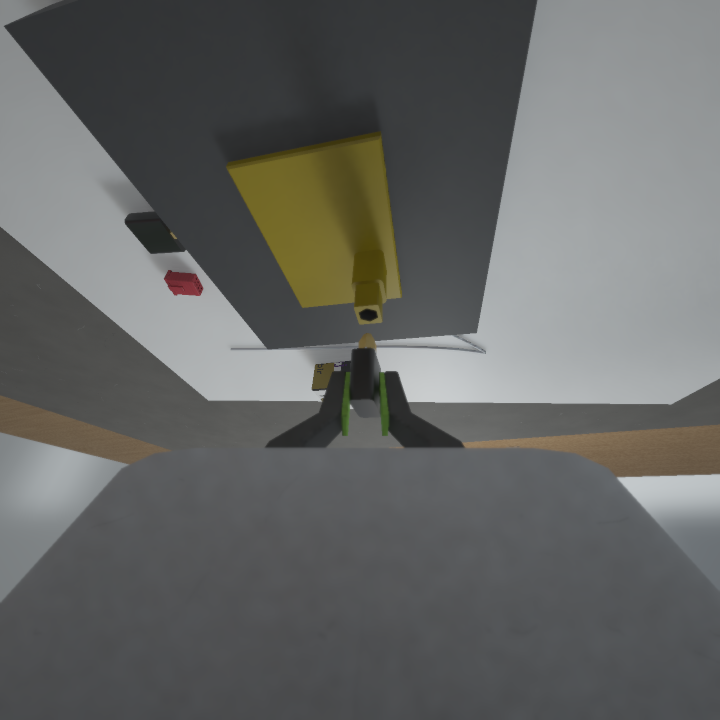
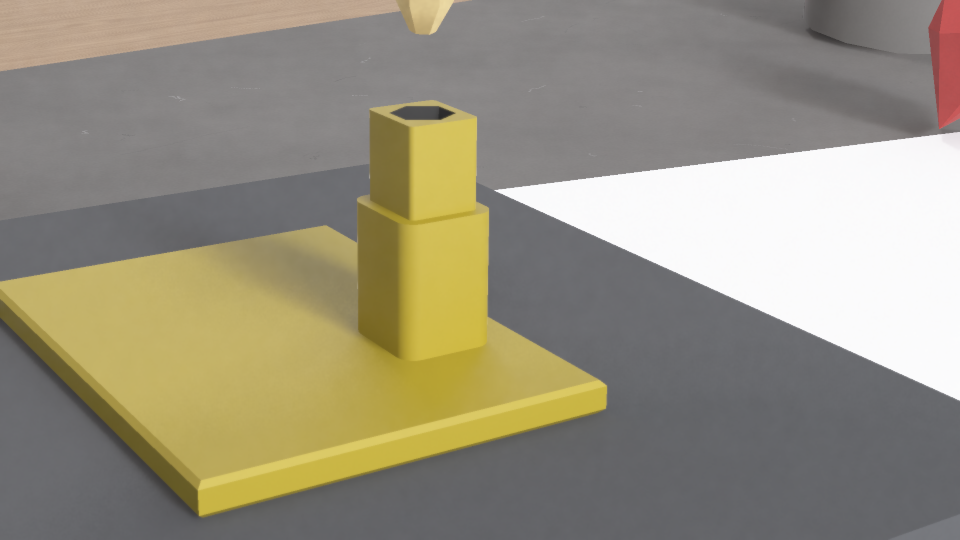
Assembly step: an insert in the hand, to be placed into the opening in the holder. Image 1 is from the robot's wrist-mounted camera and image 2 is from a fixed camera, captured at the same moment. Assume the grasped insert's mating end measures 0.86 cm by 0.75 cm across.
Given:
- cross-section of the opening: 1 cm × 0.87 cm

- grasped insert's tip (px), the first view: [367, 334]
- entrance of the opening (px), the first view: [368, 315]
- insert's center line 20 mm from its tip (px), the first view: [366, 375]
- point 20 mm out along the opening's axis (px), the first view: [366, 349]
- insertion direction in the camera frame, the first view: [0.04, -0.85, 0.52]
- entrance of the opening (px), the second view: [422, 113]
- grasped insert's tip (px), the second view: [422, 31]
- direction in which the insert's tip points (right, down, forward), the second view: [-0.06, 0.91, 0.41]
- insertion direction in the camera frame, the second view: [-0.01, 0.94, 0.33]
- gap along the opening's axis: 12 mm
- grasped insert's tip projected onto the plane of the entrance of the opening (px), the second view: [422, 112]
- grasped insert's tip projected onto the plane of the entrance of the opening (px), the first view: [368, 314]
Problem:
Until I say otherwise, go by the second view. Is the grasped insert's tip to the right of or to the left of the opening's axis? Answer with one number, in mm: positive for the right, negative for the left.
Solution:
0
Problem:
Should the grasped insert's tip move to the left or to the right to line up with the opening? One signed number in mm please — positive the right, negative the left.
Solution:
0
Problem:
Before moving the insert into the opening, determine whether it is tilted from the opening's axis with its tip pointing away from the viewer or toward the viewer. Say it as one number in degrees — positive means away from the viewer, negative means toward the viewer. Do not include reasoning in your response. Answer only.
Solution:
5
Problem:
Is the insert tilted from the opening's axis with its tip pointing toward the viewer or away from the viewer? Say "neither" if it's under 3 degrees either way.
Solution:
away
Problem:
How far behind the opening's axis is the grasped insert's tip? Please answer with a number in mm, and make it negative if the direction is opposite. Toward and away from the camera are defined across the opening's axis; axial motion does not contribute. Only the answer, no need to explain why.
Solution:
1
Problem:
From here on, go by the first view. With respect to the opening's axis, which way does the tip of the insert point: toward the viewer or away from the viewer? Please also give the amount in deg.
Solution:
5 degrees toward
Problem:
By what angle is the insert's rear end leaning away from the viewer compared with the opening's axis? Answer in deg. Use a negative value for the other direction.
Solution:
5
